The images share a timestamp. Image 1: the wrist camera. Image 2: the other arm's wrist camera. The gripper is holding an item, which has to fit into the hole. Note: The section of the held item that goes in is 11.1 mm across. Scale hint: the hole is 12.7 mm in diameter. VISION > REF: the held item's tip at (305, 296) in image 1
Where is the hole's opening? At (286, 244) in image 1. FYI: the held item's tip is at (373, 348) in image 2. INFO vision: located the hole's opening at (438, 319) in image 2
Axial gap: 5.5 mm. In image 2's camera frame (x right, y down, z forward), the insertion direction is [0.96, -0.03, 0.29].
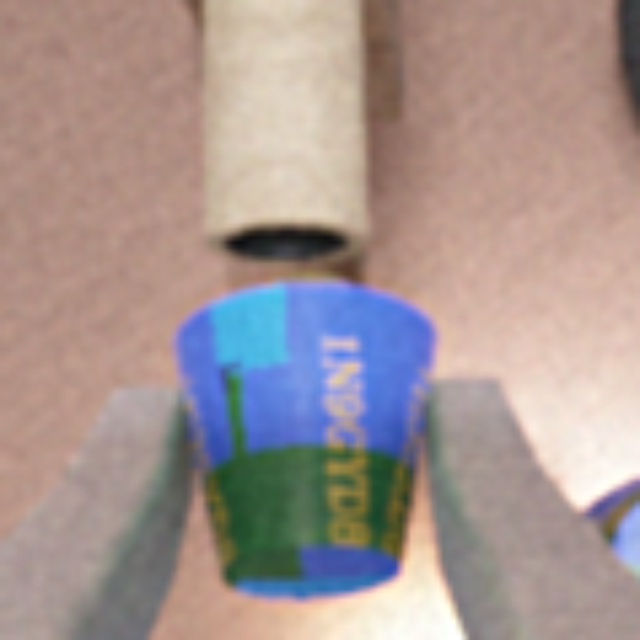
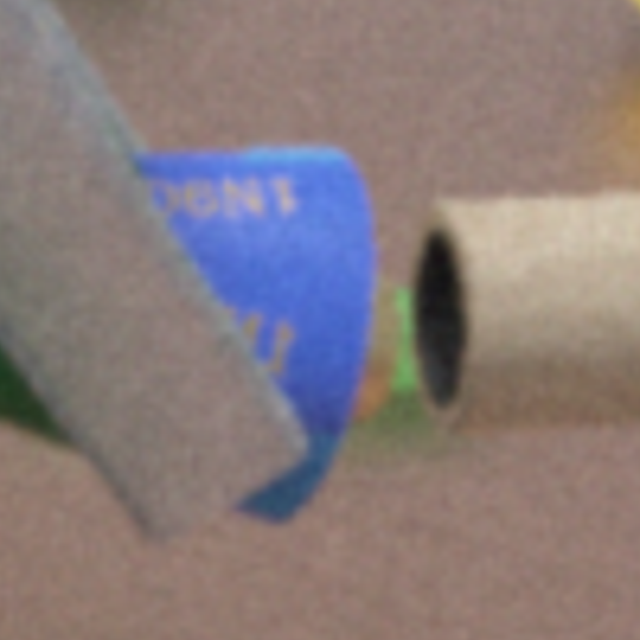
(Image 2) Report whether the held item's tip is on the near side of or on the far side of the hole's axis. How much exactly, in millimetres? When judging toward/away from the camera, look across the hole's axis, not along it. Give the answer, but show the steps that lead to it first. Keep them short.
Image 2: tip at (373, 348), hole at (438, 319)
Image 1: tip at (305, 296), hole at (286, 244)
Let g be the gap along the axis, d the offset away from image 2's camera, and s the offset downward in image 2
s ≈ 2.0 mm
In image 2 it looks 5.0 mm out along the axis: 0.96 g + 0.29 d = 5.0
In image 1 it looks 1.9 mm across the axis (right is positive): -0.87 d + 0.49 s = 1.9
Solving: g = 5.5 mm, d = -1.1 mm
Answer: 1.1 mm to the near side
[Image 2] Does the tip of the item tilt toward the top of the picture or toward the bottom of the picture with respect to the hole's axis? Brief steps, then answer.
Tip at (373, 348)
10 mm back along its center line: (247, 328)
If it were straight, that would be at (241, 354)
The difference has a component of 26.5 px toward the top of the picture
At about 13.7 px/mm, that's 26.5 / 13.7 = 1.9 mm
Its tail end leans asin(1.9 / 10) = 11° that way, so its tip points toward the bottom of the picture
Answer: down
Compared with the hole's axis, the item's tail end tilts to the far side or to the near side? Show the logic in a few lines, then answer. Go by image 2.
If it were straight, the item would be seen about 75° from end-on
It's seen about 68° from end-on
Its tail end leans 75 - 68 = 7° to the near side, so its tip points to the far side
Answer: near side
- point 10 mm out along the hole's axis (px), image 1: (287, 334)
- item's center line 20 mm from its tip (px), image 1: (309, 470)
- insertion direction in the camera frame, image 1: [-0.03, -0.96, 0.28]
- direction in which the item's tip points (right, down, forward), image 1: [-0.04, -0.87, 0.49]
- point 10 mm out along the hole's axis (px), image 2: (309, 324)
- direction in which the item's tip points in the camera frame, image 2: [0.91, 0.17, 0.38]
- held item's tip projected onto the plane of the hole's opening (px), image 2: (444, 345)
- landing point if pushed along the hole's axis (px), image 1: (304, 247)
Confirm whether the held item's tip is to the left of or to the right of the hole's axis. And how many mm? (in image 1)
1.9 mm right
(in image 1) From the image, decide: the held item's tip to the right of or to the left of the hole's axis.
right
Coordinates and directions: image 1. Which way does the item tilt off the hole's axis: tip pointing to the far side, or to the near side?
far side
